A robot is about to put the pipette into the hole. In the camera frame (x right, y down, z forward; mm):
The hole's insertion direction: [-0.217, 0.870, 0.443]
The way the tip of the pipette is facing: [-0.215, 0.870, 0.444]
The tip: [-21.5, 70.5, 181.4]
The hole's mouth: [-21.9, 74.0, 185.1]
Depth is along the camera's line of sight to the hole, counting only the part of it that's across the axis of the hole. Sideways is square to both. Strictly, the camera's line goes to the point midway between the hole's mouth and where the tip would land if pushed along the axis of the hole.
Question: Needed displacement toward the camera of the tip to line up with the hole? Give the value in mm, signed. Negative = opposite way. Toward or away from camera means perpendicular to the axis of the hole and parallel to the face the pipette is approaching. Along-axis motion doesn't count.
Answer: -1.7

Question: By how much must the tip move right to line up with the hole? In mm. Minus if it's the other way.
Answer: +0.5

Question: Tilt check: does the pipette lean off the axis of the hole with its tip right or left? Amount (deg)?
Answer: 0°
